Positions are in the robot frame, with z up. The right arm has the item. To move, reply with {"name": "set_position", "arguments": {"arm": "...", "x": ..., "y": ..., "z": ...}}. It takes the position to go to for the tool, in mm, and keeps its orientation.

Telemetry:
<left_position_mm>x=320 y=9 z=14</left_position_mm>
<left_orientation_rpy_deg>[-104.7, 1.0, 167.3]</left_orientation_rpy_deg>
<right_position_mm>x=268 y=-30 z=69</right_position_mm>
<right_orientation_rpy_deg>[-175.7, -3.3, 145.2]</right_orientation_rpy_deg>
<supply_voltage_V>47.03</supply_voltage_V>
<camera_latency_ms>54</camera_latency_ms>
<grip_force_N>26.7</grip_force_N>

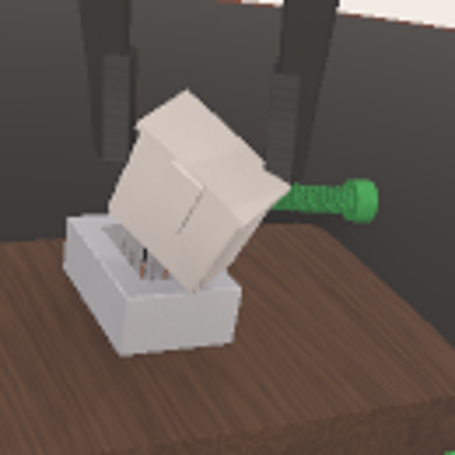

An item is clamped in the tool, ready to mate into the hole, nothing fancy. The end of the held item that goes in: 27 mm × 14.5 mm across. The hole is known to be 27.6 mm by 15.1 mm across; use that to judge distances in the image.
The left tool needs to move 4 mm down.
{"name": "set_position", "arguments": {"arm": "left", "x": 320, "y": 9, "z": 10}}

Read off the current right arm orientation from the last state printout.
[-175.7, -3.3, 145.2]
